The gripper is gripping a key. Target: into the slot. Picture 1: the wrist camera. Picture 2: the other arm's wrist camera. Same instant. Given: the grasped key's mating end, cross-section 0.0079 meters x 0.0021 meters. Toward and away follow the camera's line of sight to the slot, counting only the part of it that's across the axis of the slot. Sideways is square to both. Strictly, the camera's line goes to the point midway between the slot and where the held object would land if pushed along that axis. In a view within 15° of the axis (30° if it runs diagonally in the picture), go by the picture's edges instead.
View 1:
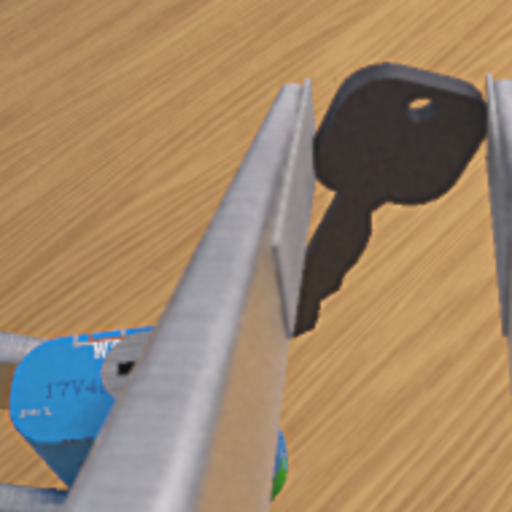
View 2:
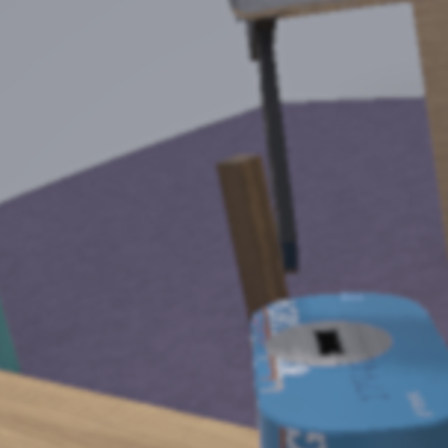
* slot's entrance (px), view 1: (141, 367)
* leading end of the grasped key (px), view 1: (288, 331)
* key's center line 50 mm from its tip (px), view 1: (419, 103)
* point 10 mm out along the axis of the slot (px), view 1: (121, 334)
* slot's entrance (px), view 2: (328, 342)
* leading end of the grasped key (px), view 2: (291, 271)
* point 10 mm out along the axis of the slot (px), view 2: (325, 254)
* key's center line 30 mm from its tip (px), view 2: (266, 64)
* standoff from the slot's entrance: 1.1 mm
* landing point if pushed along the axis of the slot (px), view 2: (291, 279)
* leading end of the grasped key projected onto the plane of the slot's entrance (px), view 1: (290, 335)
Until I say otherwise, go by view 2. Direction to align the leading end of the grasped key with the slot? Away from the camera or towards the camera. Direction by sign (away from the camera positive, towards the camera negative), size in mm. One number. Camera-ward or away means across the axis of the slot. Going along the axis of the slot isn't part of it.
-24.8
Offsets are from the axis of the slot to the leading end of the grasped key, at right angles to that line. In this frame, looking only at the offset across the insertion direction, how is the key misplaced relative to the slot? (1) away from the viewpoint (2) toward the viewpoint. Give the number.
1
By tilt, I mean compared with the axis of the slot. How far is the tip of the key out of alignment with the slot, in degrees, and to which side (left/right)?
5 degrees, right
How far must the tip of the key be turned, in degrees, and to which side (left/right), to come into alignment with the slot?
5 degrees, left
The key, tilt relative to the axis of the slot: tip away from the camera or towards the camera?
towards
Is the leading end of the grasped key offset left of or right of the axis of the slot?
left
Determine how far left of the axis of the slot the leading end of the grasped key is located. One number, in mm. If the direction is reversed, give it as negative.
4.1
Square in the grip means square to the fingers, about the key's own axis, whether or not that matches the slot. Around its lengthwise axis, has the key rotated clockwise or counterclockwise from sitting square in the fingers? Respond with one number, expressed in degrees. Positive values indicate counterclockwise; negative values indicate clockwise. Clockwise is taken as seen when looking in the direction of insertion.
11
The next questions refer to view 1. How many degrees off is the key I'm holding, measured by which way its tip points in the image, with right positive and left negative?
-29°
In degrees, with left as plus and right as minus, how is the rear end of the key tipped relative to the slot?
-29°
